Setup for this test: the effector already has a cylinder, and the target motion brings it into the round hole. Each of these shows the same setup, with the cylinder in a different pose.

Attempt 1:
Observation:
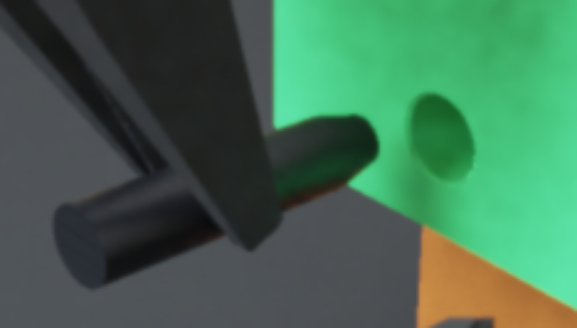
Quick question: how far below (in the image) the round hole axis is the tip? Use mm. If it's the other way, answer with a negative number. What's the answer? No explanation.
-4.7
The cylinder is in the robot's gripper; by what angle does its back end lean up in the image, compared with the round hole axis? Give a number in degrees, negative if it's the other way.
0
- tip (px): (361,139)

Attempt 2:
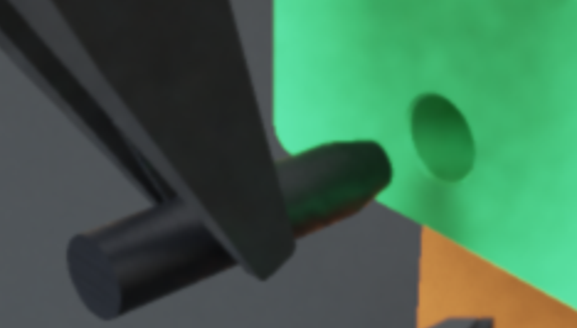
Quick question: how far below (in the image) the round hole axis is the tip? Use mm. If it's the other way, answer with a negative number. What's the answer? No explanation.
-0.3
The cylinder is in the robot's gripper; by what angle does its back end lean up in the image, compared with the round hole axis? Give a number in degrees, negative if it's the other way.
0
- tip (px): (374,164)

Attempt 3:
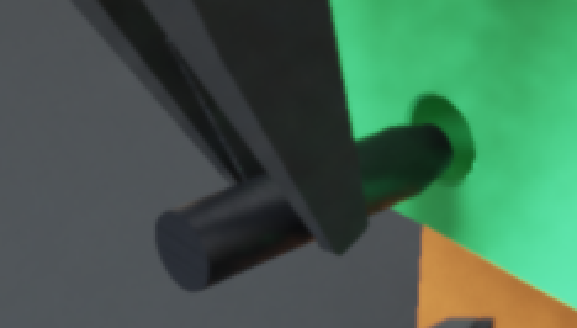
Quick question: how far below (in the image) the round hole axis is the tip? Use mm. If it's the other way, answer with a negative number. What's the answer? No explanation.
0.9
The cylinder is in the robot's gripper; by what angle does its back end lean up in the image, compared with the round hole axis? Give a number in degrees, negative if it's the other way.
0
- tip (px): (435,147)

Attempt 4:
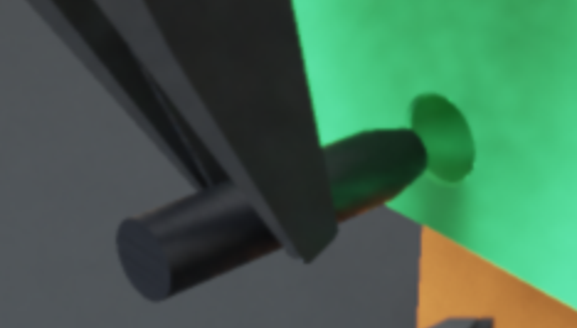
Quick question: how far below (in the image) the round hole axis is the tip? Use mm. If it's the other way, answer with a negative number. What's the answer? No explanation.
0.0
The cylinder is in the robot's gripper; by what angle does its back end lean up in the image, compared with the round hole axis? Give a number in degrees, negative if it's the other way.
0
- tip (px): (409,152)

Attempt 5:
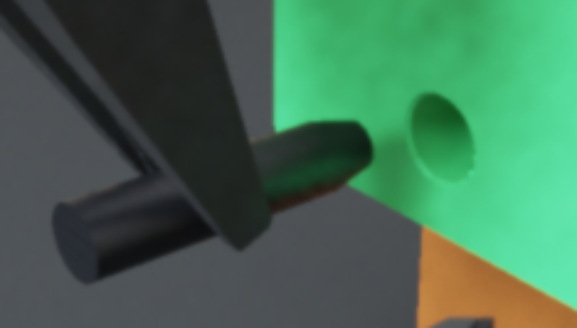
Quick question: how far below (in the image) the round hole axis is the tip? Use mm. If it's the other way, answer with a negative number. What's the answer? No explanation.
-4.3
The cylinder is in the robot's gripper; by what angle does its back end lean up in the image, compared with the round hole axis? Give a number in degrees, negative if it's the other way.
1
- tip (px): (357,143)

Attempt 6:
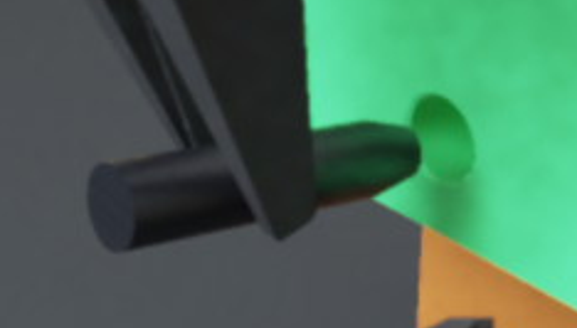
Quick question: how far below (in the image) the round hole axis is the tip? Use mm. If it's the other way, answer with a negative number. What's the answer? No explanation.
-0.4
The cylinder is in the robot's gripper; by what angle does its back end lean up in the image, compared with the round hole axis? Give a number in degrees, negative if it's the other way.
9
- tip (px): (404,151)

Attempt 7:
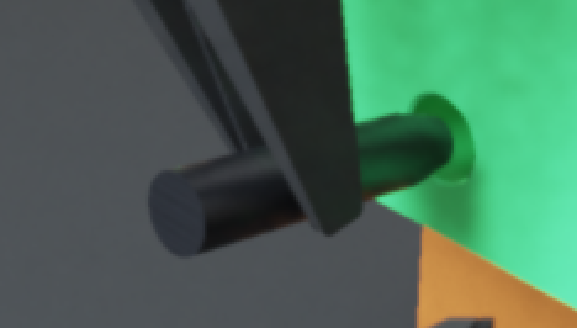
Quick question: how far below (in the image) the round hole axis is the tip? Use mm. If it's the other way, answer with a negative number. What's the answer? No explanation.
-0.1
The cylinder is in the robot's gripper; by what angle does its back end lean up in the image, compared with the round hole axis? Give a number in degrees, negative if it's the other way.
5
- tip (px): (434,141)

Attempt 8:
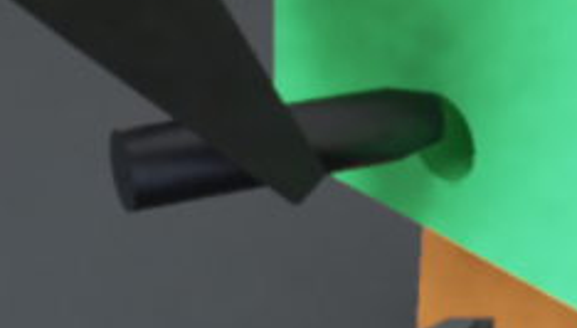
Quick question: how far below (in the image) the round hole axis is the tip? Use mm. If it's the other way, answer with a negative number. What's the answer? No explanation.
-3.9
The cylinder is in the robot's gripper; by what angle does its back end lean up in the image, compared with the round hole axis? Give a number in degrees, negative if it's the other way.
11
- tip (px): (432,117)
